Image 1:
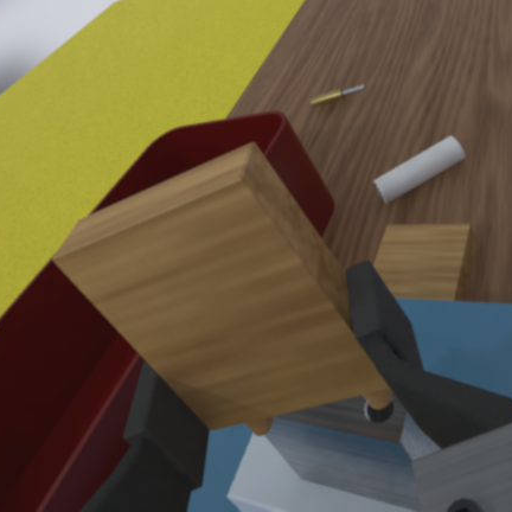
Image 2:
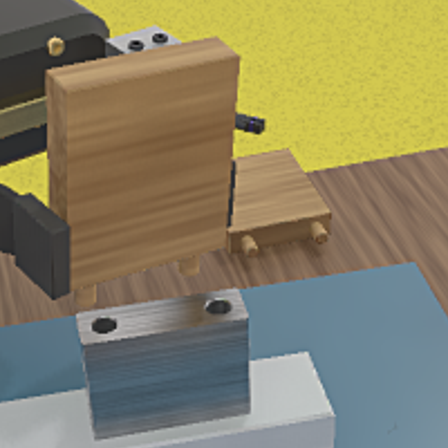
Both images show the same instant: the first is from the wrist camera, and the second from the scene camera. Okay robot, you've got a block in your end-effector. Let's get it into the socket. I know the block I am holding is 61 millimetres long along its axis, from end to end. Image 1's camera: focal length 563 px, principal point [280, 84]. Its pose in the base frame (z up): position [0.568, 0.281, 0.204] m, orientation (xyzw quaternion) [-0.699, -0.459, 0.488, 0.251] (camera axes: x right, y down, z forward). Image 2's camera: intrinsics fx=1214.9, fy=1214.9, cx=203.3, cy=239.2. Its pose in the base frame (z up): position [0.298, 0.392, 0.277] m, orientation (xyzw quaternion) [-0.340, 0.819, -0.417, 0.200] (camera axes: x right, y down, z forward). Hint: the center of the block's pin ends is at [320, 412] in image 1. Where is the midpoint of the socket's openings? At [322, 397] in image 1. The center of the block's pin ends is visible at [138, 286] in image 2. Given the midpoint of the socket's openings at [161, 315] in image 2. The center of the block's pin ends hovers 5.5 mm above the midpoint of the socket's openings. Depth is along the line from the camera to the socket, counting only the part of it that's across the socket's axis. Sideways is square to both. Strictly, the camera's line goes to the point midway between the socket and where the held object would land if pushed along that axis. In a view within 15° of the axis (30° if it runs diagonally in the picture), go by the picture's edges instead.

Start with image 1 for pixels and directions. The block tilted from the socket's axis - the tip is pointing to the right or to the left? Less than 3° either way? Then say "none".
none
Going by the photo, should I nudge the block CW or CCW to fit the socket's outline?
Nudge it 18° CW.
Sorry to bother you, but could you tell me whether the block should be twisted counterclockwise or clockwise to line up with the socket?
Clockwise
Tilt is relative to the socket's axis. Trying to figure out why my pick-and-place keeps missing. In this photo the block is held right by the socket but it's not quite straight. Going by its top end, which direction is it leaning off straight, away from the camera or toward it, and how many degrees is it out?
Away from the camera, 5°
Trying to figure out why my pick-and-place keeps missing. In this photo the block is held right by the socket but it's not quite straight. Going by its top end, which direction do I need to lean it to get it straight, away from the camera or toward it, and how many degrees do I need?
Toward the camera, 5°
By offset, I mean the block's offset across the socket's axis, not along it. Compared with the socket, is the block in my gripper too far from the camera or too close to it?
It's too close to the camera.
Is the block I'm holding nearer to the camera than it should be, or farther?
It's nearer than it should be.
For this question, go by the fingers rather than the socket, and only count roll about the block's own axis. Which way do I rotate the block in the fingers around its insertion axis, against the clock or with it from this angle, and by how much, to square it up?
Against the clock, 9°
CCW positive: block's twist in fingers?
-9°
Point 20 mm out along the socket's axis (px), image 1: [283, 343]
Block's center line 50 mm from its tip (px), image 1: [186, 246]
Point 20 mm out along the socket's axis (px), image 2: [156, 249]
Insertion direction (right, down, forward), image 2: [0.04, 0.82, 0.57]
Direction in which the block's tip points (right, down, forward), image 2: [-0.06, 0.81, 0.58]
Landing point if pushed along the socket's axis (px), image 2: [139, 304]
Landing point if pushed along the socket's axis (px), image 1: [331, 427]
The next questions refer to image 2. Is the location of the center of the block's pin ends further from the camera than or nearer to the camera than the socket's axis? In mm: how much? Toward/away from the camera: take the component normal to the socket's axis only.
Further, 5.3 mm
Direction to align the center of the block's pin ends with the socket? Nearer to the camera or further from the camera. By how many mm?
Nearer, 5.3 mm
